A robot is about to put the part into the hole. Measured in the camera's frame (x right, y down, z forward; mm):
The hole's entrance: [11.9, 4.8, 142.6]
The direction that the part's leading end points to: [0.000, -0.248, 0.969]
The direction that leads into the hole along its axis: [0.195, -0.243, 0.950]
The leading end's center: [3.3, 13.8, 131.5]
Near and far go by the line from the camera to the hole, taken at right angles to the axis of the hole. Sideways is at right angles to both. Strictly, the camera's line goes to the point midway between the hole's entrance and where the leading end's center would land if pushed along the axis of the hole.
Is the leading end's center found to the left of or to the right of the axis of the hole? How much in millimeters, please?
Left, 3.1 mm
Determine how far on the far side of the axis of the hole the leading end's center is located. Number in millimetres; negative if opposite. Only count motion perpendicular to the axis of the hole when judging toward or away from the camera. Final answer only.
7.8
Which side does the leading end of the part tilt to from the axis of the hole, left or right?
Left
